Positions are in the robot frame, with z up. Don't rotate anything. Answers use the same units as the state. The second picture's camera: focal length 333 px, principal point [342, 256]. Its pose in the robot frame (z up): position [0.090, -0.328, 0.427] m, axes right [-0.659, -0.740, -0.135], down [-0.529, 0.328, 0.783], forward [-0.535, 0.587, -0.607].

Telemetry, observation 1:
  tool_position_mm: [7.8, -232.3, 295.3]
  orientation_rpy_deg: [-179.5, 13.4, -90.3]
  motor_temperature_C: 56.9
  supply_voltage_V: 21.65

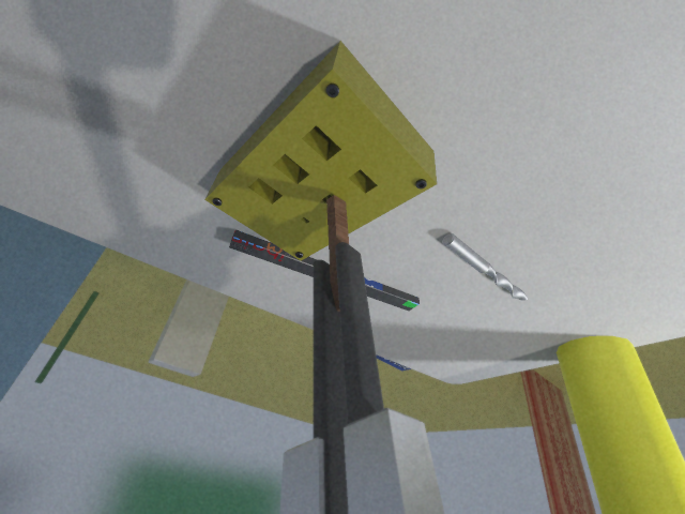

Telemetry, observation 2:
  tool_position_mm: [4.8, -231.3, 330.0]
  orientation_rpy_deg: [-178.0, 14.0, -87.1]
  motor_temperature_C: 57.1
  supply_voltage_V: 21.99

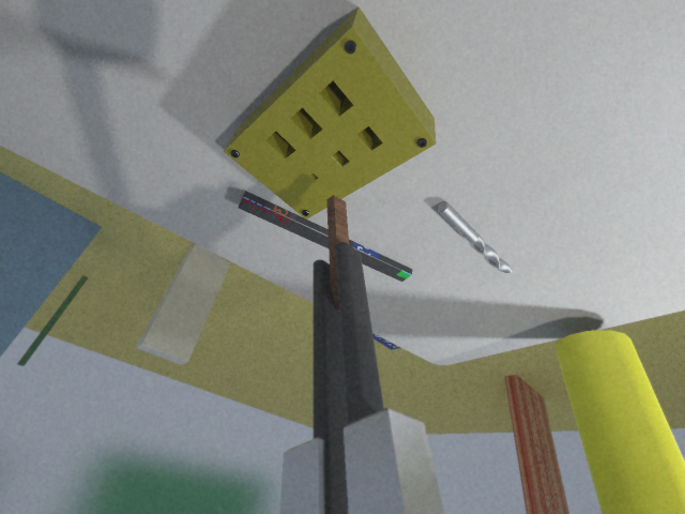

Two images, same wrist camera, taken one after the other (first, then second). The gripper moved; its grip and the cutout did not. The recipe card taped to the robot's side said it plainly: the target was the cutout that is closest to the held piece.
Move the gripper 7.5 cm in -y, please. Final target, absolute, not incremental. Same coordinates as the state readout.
[4.8, -306.3, 330.0]
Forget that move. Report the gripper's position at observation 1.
[7.8, -232.3, 295.3]
